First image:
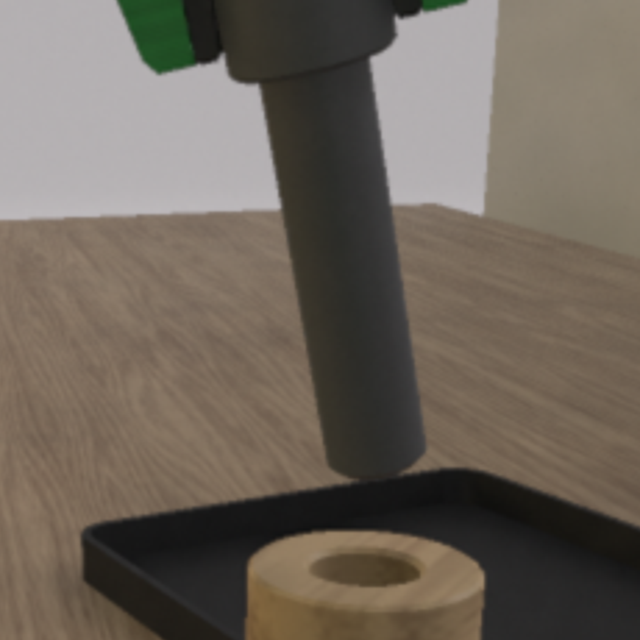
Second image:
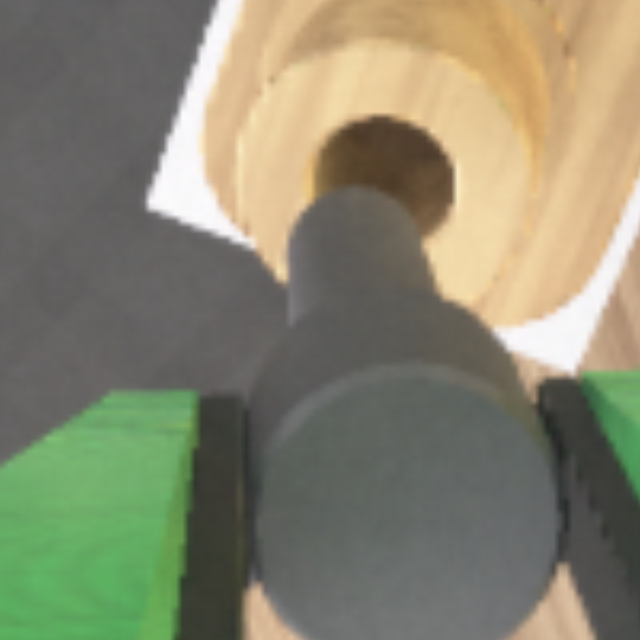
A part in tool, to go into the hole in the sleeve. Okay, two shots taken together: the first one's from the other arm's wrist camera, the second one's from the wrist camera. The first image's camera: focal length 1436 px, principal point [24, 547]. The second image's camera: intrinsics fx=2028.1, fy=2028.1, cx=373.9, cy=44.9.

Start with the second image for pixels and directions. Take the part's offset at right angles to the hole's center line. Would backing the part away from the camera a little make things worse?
Yes
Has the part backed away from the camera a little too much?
Yes
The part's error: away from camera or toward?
Away from the camera.
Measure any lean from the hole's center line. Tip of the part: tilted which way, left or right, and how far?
7.0° to the left
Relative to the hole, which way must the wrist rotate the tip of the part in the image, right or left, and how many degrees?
Right, 7.0 degrees
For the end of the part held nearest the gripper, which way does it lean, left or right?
right
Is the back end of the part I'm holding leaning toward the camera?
Yes.
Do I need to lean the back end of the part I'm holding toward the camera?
No.
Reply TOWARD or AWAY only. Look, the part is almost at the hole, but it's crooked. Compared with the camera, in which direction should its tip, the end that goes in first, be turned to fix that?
TOWARD
